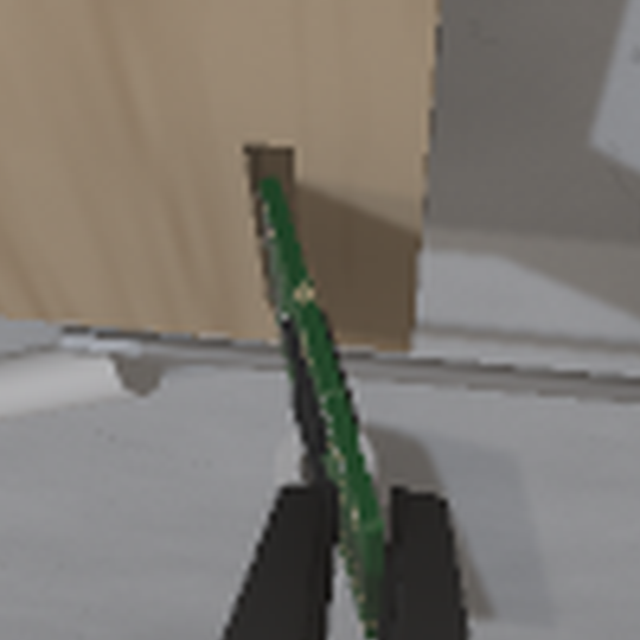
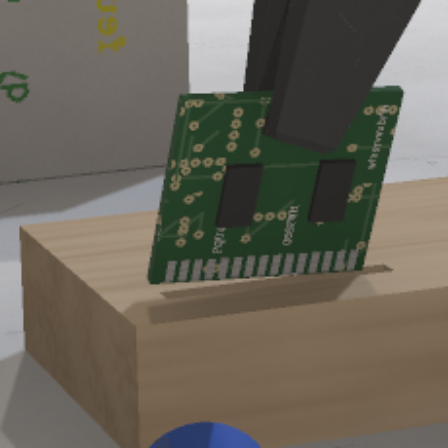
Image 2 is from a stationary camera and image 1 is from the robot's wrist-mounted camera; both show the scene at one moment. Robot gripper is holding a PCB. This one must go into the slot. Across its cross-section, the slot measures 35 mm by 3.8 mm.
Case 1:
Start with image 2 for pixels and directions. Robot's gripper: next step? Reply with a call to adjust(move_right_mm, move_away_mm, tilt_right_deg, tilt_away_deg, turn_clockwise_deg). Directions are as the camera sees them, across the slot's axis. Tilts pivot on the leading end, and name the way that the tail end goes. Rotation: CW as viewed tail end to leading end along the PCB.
adjust(3.2, 1.1, -11, 19, 0)
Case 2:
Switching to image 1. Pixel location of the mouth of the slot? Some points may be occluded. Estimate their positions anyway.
[279, 239]
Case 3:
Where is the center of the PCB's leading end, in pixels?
[278, 268]
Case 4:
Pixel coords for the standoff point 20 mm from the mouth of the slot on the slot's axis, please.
[254, 458]
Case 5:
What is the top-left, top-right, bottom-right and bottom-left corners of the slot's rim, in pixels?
[243, 143], [292, 147], [308, 315], [268, 311]
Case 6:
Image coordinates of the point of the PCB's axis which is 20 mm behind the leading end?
[339, 472]
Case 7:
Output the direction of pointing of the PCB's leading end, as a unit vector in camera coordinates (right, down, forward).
[-0.30, -0.90, 0.31]
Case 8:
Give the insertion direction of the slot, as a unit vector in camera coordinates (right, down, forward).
[0.06, -0.95, 0.30]
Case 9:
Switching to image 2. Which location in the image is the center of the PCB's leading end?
[255, 275]
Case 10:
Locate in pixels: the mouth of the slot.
[278, 281]
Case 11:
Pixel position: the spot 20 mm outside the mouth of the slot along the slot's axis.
[275, 146]
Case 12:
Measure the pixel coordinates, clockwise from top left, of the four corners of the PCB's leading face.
[146, 278], [358, 265], [362, 271], [149, 285]
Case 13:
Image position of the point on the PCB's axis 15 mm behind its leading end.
[273, 188]
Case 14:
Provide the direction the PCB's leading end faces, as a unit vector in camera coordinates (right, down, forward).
[-0.14, 0.83, 0.54]
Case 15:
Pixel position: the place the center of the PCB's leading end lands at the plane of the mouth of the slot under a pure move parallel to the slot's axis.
[255, 283]
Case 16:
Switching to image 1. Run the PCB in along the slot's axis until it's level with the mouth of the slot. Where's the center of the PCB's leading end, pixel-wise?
[279, 254]
